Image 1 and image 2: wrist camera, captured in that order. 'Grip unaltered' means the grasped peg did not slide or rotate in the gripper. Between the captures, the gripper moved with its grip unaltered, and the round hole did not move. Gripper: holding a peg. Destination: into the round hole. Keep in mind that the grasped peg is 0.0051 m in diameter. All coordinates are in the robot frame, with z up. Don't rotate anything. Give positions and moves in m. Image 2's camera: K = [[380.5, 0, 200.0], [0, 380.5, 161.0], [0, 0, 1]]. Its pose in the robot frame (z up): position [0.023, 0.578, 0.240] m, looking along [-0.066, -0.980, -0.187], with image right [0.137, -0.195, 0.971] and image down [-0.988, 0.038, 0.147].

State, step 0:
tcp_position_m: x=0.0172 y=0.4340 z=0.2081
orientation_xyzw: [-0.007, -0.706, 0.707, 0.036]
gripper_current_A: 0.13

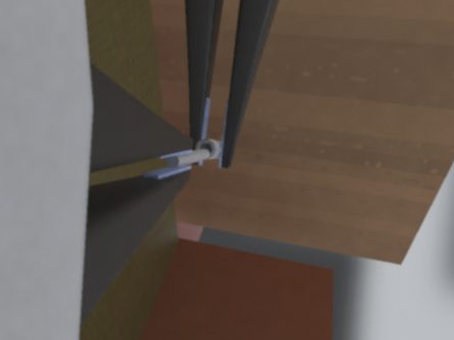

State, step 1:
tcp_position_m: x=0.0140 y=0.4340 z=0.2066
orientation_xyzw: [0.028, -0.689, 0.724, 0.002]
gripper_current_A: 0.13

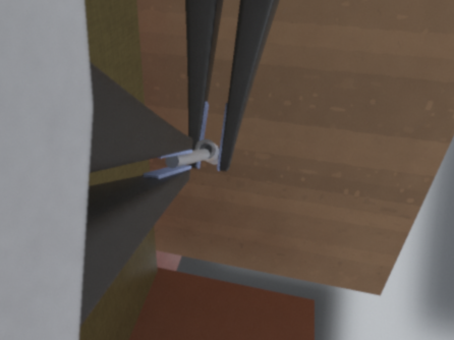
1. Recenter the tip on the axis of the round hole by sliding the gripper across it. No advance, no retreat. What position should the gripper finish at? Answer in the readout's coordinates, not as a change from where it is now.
x=0.0164 y=0.4337 z=0.2066

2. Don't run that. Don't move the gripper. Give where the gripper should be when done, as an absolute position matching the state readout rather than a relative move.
x=0.0140 y=0.4340 z=0.2066
